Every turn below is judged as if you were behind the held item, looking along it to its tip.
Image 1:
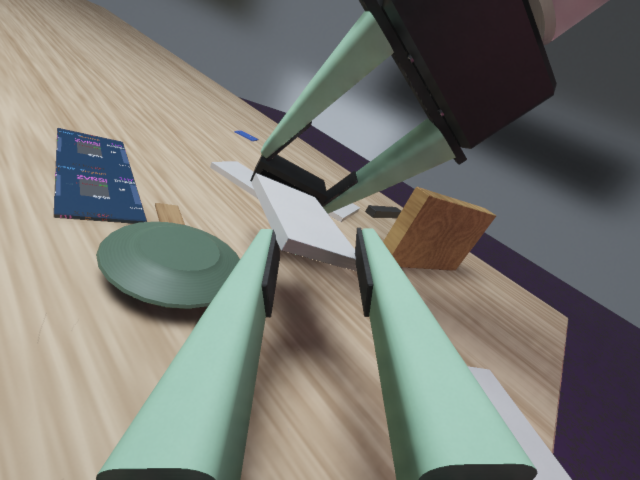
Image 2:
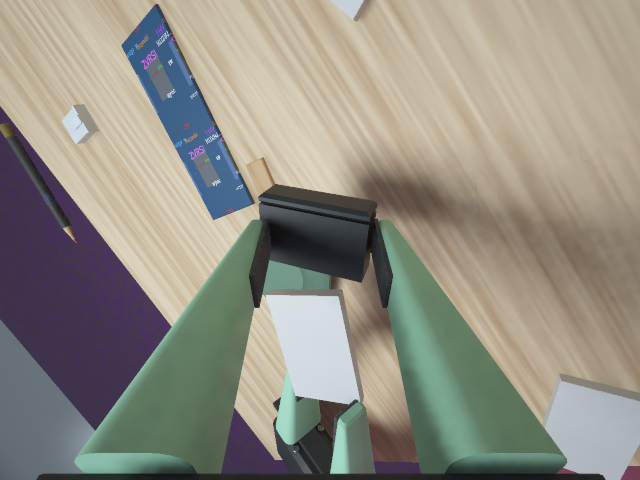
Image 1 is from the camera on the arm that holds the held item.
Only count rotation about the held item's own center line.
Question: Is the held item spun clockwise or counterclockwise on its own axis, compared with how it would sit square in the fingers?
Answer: Clockwise
